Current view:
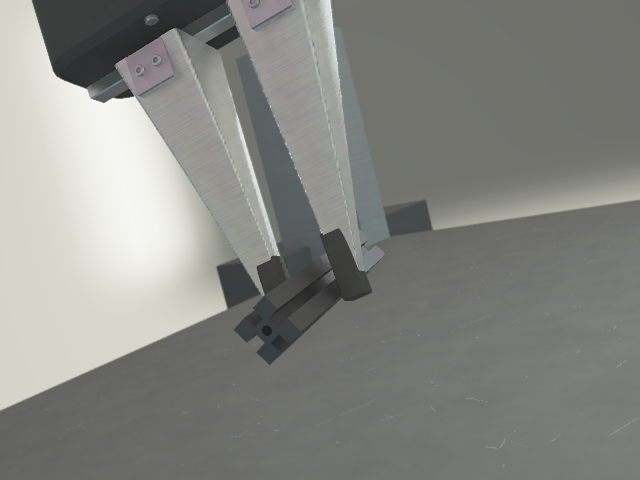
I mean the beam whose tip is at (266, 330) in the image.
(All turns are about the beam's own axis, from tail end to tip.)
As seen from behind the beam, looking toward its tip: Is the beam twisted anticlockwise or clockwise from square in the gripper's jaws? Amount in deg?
22 degrees clockwise
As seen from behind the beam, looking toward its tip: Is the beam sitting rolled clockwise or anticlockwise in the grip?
Clockwise
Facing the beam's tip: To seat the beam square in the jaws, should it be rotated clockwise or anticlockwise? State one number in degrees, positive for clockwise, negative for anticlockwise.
22
